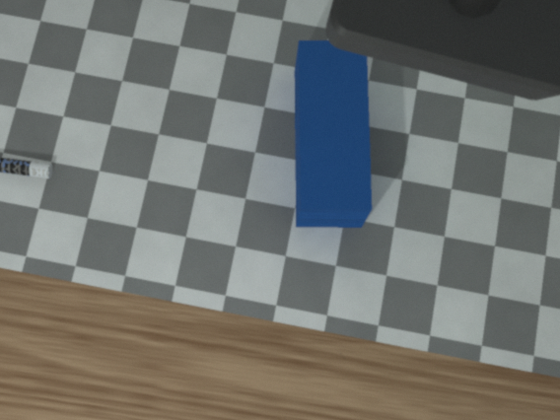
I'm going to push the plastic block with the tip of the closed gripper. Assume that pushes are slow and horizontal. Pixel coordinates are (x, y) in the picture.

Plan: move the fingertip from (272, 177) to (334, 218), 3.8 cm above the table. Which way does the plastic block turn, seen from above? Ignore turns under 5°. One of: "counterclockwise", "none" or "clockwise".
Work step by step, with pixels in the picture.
In the picture, it goes mostly right.
The center of mass is at (330, 135). Projected to the push's height, it's at (333, 126).
The push's line passes below the center of mass.
Pushing right, below the center of mass, turns it counterclockwise.
Answer: counterclockwise
